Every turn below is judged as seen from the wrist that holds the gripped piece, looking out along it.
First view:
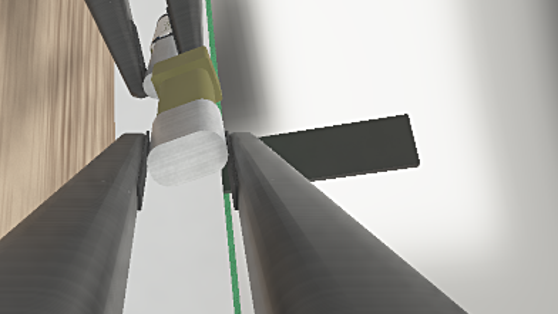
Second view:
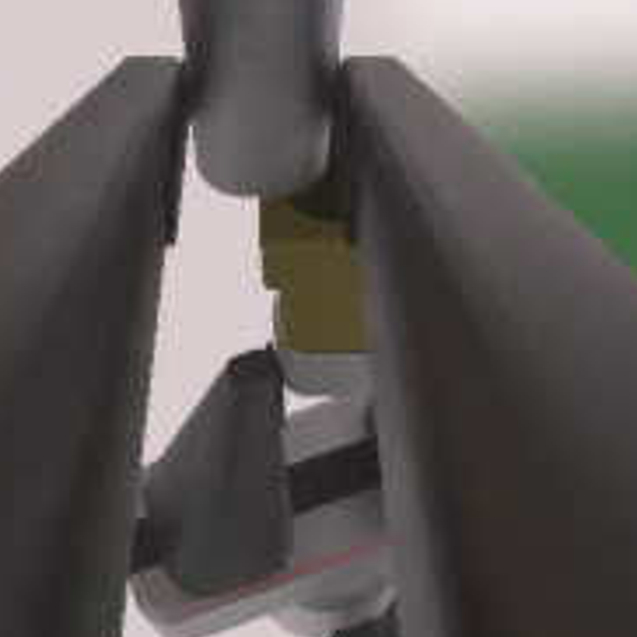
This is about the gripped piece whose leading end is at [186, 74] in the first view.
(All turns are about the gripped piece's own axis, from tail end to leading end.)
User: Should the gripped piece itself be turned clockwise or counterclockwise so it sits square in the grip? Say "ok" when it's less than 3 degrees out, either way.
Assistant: clockwise
